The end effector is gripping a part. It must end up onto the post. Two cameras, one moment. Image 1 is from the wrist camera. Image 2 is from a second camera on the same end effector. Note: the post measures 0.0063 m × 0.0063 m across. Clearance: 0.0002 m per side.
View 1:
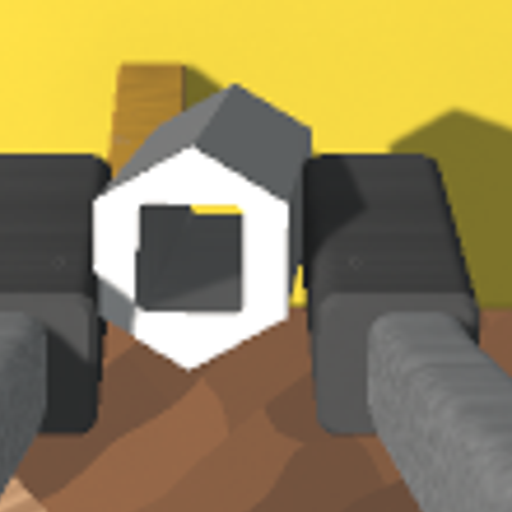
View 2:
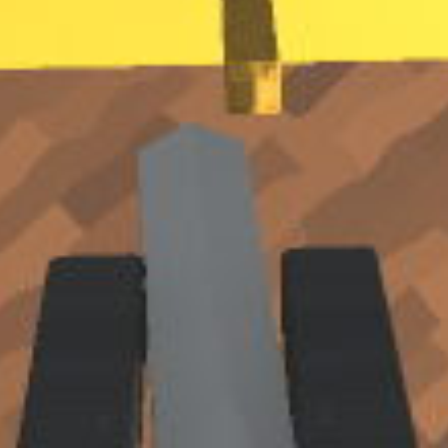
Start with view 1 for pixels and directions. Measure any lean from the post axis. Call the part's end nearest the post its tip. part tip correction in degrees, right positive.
-5
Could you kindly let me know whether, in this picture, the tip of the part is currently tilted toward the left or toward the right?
The tip is tilted toward the right.
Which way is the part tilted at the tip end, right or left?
Right
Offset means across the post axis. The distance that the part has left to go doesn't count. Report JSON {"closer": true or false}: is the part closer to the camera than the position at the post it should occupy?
{"closer": true}
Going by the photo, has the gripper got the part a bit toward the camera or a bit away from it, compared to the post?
A bit toward the camera, 6.3 mm.
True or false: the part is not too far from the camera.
True
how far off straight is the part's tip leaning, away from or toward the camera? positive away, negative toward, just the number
+12°
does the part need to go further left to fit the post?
yes
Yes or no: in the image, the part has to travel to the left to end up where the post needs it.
Yes
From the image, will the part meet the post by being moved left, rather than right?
Yes
